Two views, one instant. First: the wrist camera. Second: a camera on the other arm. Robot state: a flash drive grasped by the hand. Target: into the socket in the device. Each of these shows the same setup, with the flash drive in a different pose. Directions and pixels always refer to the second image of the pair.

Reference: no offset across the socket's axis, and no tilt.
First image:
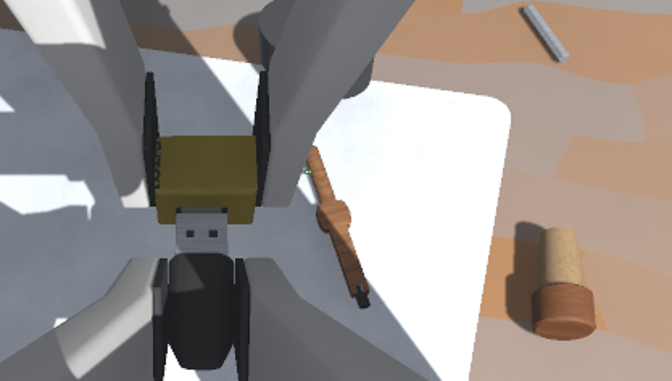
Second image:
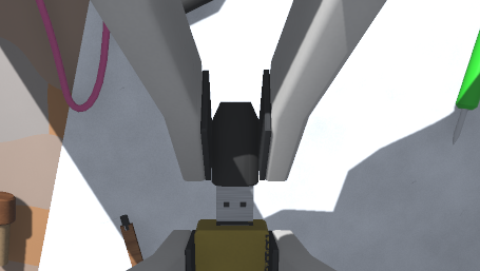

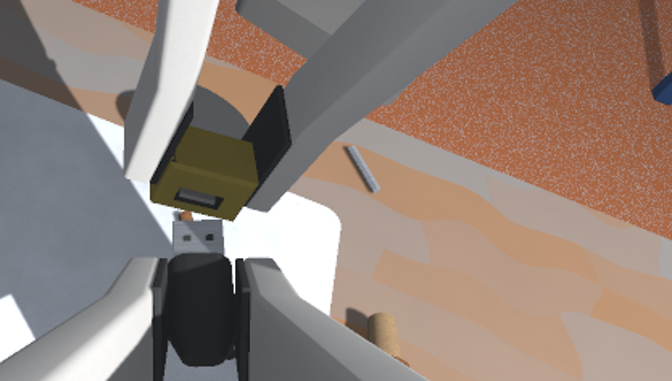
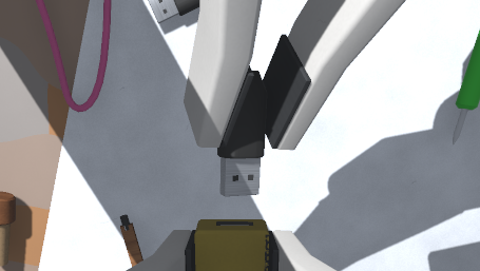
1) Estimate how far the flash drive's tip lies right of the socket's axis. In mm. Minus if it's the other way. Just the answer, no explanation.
1.5
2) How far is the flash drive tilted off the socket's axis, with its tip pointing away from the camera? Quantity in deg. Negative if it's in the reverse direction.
-1.2
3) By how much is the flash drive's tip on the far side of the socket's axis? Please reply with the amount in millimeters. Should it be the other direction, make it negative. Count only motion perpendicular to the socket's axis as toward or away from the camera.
-0.8
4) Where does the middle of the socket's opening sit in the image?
[234, 223]
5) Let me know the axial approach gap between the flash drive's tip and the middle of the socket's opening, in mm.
10.0

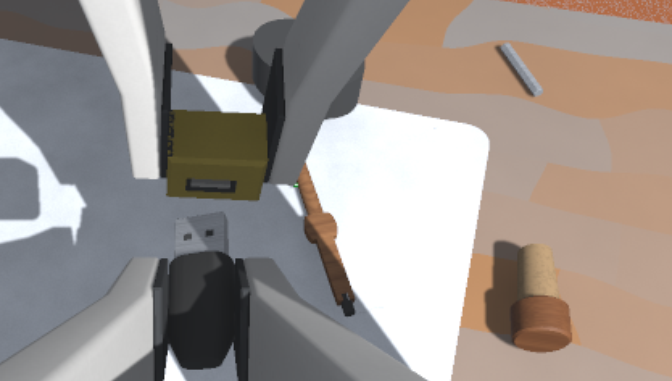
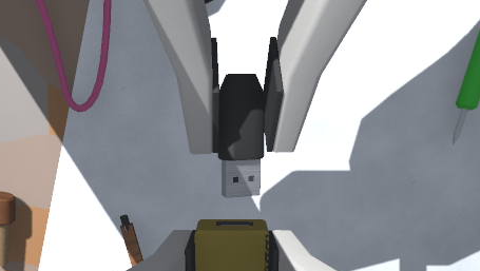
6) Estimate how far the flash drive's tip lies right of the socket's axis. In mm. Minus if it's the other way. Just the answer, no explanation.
2.0
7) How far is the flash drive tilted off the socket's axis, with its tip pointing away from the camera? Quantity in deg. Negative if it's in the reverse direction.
-1.1
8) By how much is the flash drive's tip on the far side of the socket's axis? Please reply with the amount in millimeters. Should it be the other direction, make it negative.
1.7
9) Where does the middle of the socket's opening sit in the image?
[234, 223]
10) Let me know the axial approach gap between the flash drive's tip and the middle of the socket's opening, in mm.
9.1

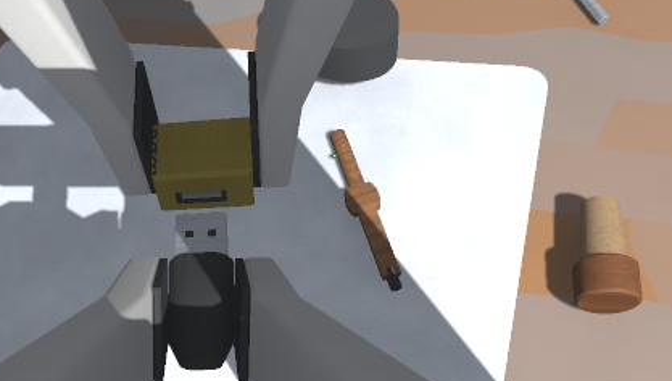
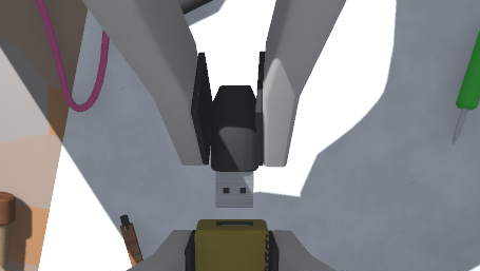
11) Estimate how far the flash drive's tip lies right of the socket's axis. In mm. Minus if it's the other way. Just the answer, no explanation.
-0.1
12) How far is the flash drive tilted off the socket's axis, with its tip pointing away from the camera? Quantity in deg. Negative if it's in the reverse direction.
0.0
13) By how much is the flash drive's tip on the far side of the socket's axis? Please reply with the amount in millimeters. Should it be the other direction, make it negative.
0.1
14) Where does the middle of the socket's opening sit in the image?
[234, 223]
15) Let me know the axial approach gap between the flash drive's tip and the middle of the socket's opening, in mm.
5.9

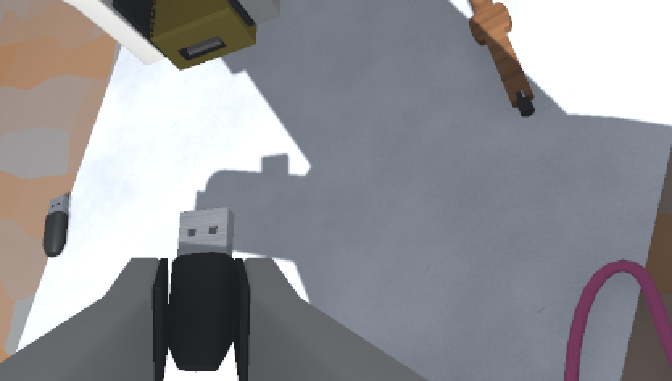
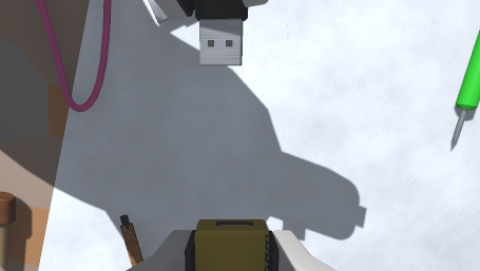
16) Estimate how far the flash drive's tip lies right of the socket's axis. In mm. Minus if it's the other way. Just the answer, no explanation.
-4.4
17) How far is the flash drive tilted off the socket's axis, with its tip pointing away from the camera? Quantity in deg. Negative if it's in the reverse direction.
-0.2
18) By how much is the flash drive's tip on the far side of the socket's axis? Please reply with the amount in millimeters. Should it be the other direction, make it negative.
-0.2
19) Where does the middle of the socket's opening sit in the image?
[234, 223]
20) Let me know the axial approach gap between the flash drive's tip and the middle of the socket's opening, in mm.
48.4
